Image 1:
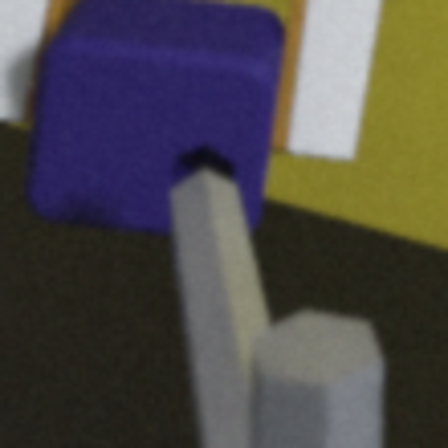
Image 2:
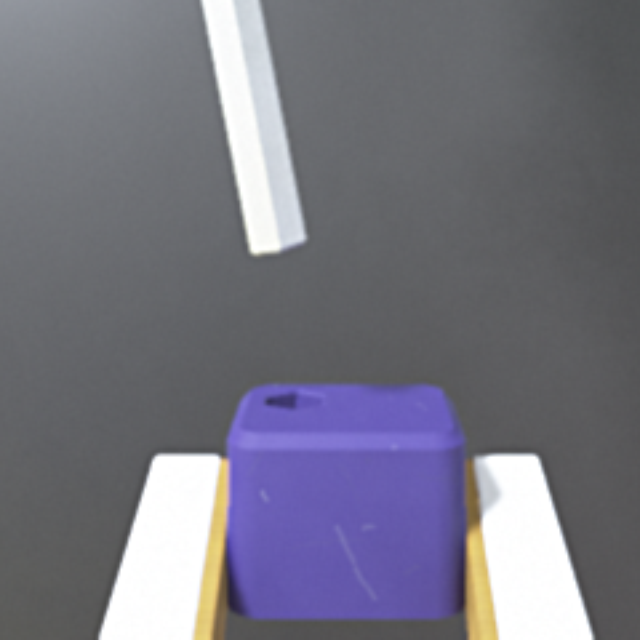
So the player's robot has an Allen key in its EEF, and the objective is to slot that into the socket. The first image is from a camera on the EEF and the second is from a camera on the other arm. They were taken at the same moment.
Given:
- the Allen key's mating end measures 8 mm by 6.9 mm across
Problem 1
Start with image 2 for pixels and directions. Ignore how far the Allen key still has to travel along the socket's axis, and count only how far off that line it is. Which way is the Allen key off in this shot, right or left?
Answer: It's off to the left.

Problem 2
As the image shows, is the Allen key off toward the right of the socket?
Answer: No

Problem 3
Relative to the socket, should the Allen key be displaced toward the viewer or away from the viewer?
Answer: Away from the viewer

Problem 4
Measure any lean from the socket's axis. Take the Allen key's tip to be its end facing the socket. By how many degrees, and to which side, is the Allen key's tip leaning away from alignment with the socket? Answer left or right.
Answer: 12 degrees, right

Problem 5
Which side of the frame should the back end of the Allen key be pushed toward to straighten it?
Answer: Right
